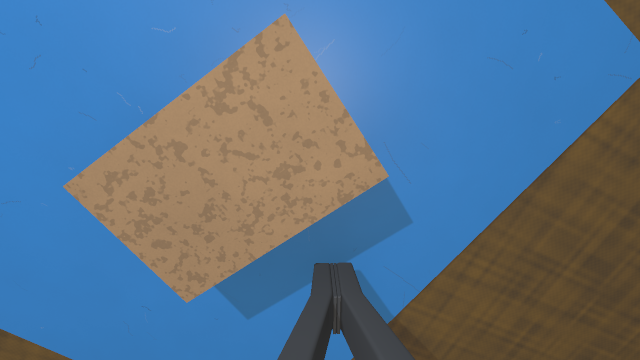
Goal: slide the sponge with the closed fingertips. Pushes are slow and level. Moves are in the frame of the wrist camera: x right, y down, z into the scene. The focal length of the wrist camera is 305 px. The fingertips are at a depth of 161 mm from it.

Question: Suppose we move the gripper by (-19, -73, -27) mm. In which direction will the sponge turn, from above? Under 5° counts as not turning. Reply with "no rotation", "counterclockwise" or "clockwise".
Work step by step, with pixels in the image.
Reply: The push goes from (332, 280) to (292, 133).
In the image, it goes mostly up.
The center of mass is at (236, 169). Projected to the push's height, it's at (239, 165).
The push's line passes right of the center of mass.
Pushing up, right of the center of mass, turns it counterclockwise.
Answer: counterclockwise

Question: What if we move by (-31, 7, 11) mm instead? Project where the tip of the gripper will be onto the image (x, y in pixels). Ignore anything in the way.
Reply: (277, 285)
